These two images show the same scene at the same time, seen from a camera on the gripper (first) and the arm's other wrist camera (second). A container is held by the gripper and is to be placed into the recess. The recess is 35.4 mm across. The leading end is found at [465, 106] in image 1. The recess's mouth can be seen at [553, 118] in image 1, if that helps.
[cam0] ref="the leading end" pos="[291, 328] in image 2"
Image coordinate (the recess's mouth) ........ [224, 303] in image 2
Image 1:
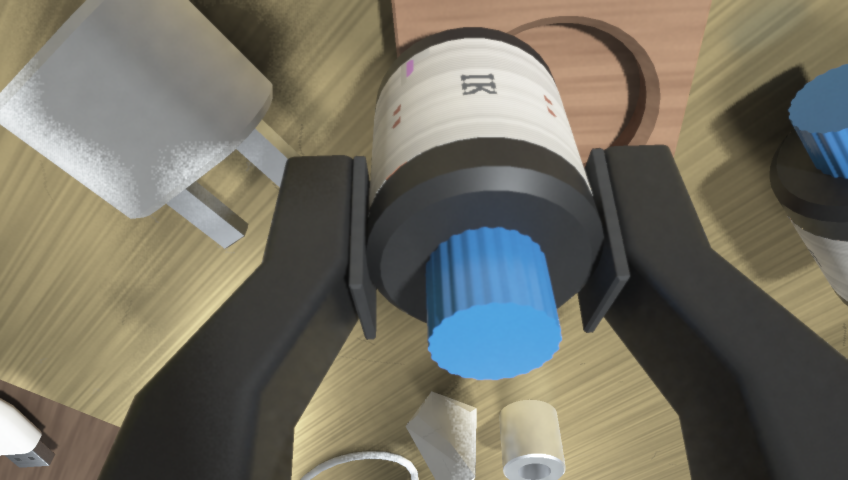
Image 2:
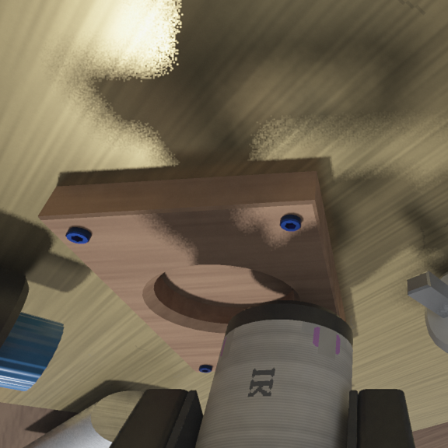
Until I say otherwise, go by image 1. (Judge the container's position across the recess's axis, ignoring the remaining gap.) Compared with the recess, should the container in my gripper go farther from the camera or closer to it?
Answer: It should go farther from the camera.

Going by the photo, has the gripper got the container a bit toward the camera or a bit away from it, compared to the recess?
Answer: A bit toward the camera, 8.8 mm.

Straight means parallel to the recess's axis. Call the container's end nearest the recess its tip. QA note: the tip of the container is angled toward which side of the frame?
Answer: Left

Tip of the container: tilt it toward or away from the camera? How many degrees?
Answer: Away, 5°

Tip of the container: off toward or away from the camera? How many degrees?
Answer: Toward, 5°

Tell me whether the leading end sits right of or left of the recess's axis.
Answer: Left
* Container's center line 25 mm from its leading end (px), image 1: [476, 199]
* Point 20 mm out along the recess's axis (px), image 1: [569, 179]
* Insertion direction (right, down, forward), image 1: [0.02, -0.66, 0.75]
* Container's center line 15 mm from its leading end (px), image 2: [283, 390]
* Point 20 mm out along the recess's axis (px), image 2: [207, 388]
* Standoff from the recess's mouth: 4.9 mm
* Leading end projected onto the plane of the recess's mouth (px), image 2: [293, 309]
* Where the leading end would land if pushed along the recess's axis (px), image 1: [464, 93]
